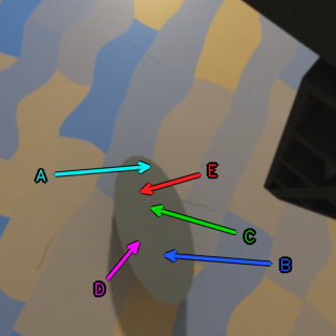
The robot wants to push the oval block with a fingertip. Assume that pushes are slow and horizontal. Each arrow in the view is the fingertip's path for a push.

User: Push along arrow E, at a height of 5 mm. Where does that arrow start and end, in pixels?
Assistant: From (199, 174) to (142, 191)

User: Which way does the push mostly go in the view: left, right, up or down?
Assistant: left

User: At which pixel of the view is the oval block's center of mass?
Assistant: (151, 225)

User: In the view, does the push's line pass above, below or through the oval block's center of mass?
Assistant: Above it

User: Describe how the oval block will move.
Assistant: It slides, and turns counterclockwise by about 35° (seen from above).
